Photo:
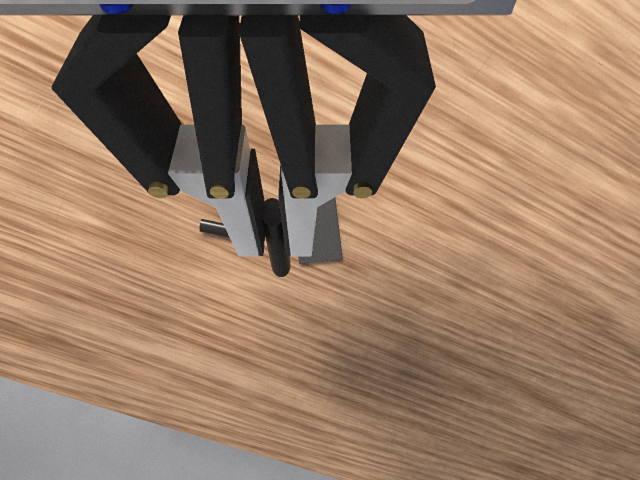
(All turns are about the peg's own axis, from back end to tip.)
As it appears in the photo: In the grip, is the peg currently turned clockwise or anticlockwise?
Anticlockwise
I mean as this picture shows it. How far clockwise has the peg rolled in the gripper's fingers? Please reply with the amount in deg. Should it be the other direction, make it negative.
-8.4
